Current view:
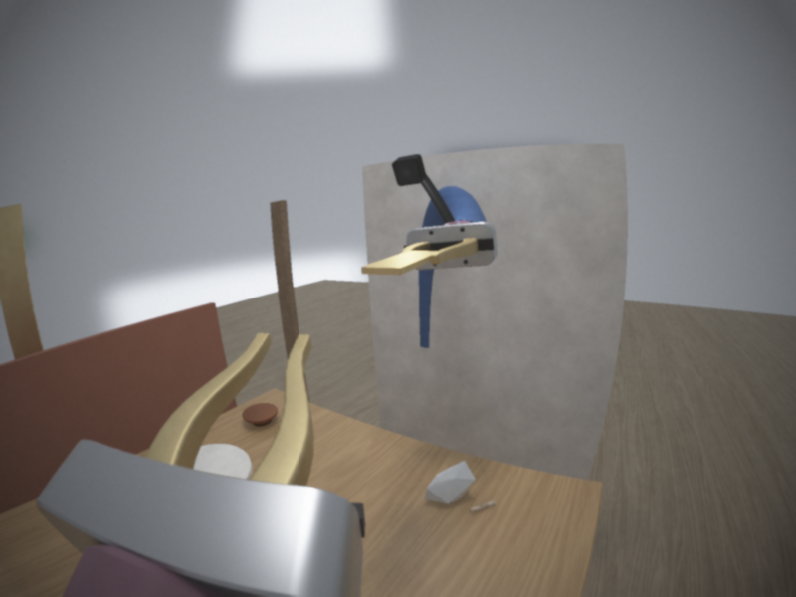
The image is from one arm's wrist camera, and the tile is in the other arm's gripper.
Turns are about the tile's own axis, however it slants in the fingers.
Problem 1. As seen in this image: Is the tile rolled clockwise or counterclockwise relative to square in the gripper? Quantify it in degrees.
5.0° clockwise

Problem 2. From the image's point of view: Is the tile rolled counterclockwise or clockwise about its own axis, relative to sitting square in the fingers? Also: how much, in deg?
5.0° clockwise

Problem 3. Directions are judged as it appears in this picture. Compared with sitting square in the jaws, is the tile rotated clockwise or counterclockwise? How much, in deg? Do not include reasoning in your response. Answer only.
5.0° clockwise

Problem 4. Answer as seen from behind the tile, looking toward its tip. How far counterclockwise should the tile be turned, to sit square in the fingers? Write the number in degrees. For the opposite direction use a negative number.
-5.0
